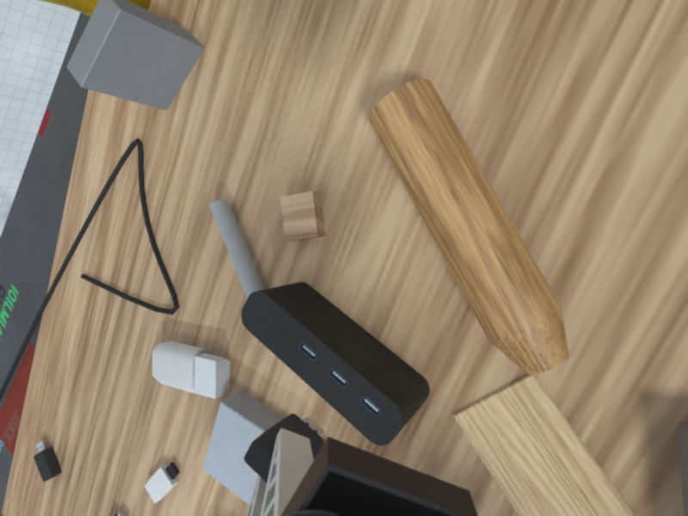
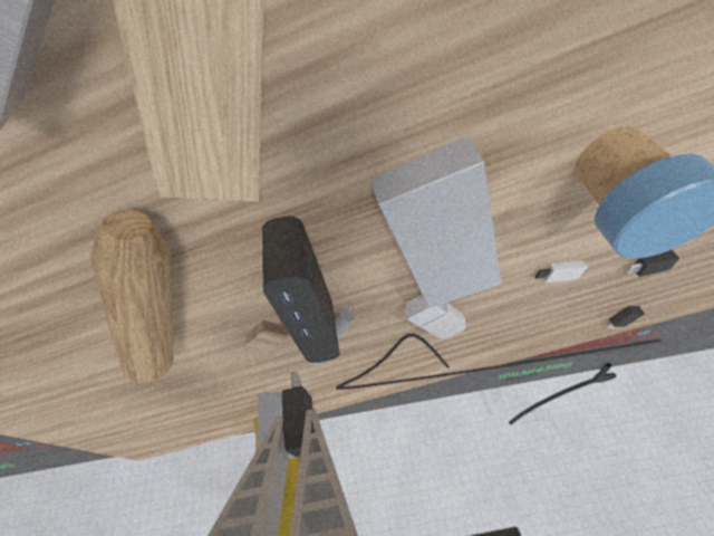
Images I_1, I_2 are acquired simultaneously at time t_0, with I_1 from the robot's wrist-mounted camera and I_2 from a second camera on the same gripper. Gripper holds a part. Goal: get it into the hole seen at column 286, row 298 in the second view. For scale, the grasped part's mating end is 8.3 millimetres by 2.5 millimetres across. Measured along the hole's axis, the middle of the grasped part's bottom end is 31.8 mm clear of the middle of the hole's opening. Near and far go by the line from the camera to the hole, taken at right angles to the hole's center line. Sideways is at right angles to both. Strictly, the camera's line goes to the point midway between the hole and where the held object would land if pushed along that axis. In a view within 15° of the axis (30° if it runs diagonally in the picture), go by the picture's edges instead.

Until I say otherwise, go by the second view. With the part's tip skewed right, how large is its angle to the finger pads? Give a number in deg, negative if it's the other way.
0
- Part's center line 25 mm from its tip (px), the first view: [269, 461]
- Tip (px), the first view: [315, 426]
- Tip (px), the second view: [296, 375]
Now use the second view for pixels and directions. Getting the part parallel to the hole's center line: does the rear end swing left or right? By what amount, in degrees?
0 deg
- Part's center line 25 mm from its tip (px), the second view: [300, 444]
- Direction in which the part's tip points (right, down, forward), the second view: [-0.15, -0.77, 0.62]
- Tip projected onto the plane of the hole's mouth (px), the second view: [291, 306]
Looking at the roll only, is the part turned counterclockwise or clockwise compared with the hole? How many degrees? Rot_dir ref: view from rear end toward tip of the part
Counterclockwise, 2 deg
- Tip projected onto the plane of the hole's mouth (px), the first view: [356, 394]
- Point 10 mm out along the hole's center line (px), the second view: [287, 318]
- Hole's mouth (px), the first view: [370, 406]
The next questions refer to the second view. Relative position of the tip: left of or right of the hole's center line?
Right
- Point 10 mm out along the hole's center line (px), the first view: [359, 415]
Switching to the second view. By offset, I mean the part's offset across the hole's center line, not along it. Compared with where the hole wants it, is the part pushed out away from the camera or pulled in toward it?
Pushed out
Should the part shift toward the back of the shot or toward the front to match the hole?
Toward the front
